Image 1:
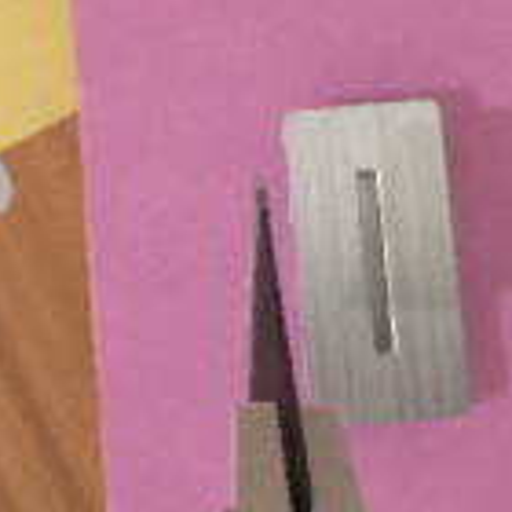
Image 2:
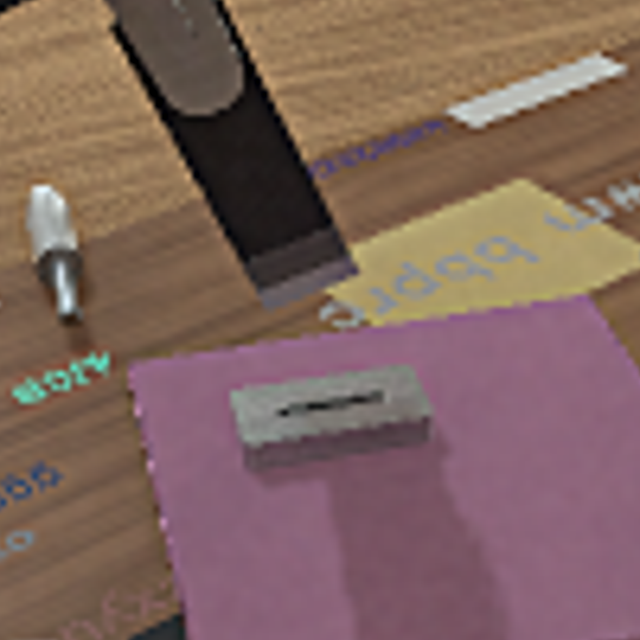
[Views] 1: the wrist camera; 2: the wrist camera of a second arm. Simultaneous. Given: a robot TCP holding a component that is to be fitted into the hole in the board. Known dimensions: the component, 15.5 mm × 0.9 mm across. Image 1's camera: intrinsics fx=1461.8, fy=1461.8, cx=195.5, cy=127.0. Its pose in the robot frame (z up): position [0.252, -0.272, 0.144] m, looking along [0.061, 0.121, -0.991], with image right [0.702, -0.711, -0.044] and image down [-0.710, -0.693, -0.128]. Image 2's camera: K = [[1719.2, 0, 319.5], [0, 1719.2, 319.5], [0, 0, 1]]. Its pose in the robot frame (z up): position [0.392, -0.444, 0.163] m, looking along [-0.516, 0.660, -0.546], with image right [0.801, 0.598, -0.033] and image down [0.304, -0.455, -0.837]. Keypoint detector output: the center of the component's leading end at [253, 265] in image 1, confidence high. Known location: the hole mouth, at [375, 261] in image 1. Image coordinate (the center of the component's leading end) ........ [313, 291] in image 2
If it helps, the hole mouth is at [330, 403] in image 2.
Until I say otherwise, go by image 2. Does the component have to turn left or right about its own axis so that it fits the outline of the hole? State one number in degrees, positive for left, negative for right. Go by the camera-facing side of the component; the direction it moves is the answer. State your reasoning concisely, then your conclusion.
Across its tip, its midline runs from [267, 310] to [359, 273]
Matched to the hole, that would run from [268, 314] to [358, 269]
So it's rolled about 7° left
=> -7
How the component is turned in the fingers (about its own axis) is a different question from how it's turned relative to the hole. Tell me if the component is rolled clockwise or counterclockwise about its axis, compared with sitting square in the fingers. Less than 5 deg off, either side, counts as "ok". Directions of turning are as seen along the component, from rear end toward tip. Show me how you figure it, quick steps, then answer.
Across its tip, its midline runs from [267, 310] to [359, 273]
Square in the fingers, that would run from [267, 311] to [359, 271]
So it's rolled about 2° clockwise
=> ok
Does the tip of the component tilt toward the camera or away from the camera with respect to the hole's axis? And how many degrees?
Away, 5 deg
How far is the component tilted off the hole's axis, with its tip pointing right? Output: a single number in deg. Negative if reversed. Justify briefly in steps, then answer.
Tip at [313, 291]
30 mm back along its center line: [232, 138]
If it were straight, that would be at [305, 115]
The difference has a component of 74.2 px left
At about 6.98 px/mm, that's 74.2 / 6.98 = 10.6 mm
Its rear end leans asin(10.6 / 30) = 21° that way, so its tip points right
=> 21
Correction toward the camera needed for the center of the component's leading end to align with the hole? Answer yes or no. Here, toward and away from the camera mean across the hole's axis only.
Yes
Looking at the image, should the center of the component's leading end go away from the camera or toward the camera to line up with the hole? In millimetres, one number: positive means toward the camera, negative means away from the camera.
10.9
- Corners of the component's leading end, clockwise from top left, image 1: [253, 174], [264, 174], [254, 352], [243, 352]
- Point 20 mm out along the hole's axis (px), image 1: [395, 252]
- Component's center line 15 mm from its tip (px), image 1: [261, 333]
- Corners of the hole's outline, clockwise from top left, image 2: [276, 408], [381, 391], [384, 398], [279, 414]
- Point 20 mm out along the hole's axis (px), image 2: [326, 291]
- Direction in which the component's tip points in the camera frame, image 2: [0.38, 0.72, 0.58]
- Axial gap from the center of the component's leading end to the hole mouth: 13.2 mm
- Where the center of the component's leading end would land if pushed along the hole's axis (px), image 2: [316, 363]
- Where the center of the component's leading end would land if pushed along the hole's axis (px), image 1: [254, 270]
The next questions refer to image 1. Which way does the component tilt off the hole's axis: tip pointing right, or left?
Left
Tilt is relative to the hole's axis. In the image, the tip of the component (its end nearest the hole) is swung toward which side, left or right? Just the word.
left
